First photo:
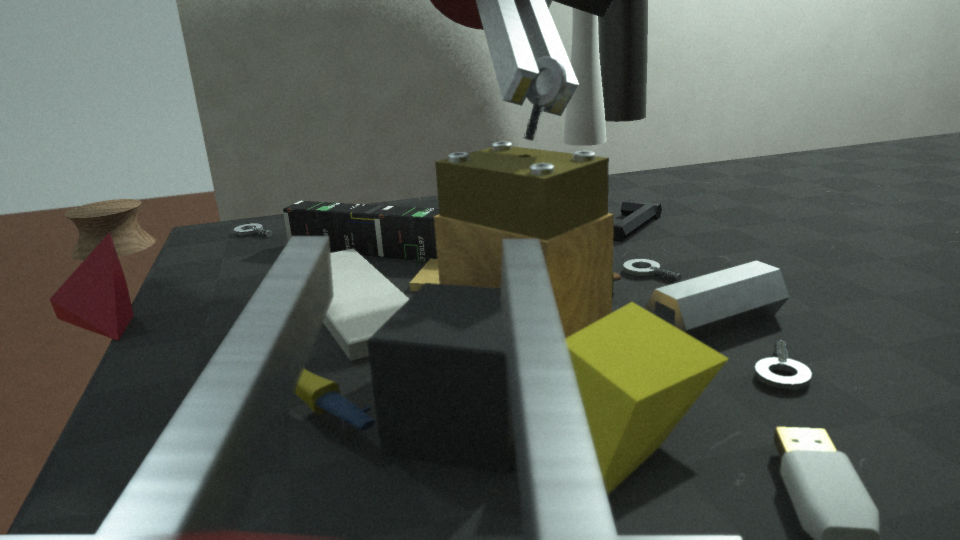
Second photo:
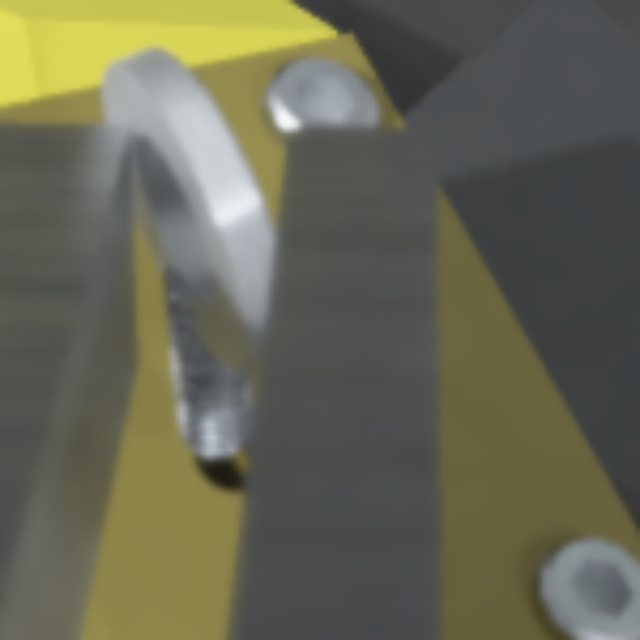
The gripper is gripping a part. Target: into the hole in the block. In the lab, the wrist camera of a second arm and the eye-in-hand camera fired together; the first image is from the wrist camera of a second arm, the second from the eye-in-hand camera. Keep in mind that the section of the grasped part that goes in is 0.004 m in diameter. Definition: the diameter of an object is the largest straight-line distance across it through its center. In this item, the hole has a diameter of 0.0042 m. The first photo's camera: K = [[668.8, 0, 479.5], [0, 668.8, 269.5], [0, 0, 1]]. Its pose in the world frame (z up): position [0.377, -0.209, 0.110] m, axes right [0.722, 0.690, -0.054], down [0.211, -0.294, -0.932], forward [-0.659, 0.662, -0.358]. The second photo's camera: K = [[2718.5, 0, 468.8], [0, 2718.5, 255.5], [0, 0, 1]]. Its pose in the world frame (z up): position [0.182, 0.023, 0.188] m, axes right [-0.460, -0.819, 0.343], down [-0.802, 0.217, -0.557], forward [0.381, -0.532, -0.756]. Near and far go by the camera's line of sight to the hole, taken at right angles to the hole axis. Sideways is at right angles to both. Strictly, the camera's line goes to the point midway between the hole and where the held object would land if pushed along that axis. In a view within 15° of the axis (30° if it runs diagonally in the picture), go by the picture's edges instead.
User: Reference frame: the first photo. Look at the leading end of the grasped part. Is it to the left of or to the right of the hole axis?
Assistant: right
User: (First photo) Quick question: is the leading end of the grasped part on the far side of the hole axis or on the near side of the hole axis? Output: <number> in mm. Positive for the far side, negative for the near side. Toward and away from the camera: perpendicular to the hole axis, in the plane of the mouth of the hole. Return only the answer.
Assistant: 2.0
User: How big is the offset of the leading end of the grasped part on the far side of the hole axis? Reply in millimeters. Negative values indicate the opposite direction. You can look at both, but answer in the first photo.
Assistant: 2.0
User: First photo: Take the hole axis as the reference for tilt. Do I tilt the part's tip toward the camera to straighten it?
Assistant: No.
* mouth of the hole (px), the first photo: [524, 155]
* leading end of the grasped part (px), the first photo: [528, 139]
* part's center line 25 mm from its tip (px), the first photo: [550, 62]
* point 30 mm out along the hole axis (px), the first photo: [521, 60]
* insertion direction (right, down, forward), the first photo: [0.05, 0.93, 0.36]
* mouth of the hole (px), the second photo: [231, 459]
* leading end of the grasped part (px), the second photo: [216, 426]
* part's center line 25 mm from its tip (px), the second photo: [189, 125]
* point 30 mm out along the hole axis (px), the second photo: [411, 134]
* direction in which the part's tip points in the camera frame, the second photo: [-0.02, 0.60, 0.80]
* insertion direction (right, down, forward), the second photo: [-0.34, 0.56, 0.76]
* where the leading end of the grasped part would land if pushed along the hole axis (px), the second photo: [192, 472]
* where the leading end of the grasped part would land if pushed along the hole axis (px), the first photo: [528, 154]
